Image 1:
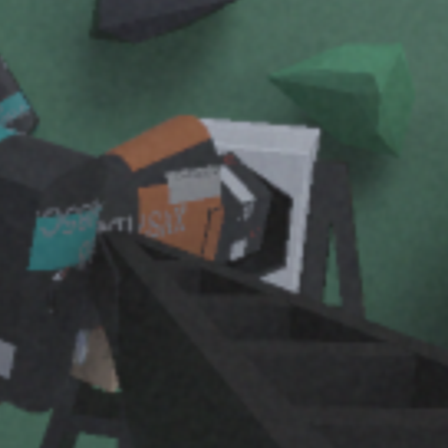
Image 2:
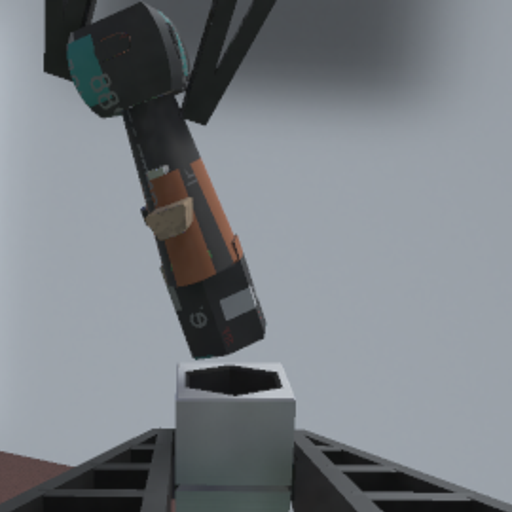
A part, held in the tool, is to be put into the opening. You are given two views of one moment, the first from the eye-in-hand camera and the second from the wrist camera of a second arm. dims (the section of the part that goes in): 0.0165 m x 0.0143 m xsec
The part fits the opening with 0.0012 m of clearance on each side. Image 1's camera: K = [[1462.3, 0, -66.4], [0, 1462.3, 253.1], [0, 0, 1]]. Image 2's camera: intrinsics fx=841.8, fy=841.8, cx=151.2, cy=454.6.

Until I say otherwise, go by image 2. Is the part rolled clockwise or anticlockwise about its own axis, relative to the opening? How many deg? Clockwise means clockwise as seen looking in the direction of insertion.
clockwise, 7°
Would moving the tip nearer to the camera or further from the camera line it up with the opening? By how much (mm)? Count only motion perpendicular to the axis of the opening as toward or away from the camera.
nearer, 4 mm
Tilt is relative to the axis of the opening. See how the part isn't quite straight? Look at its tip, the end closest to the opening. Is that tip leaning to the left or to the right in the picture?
Right
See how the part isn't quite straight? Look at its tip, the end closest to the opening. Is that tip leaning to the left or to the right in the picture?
Right
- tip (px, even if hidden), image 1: [223, 206]
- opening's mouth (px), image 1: [226, 226]
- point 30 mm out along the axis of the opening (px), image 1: [198, 275]
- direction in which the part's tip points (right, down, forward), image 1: [0.61, -0.16, 0.77]
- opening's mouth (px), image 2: [232, 379]
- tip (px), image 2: [230, 343]
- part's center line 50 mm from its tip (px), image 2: [138, 75]
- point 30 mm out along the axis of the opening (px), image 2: [237, 215]
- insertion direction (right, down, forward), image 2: [0.01, 0.93, 0.37]
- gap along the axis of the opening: 6 mm
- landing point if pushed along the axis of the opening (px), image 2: [230, 373]
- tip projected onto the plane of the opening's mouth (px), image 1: [227, 198]
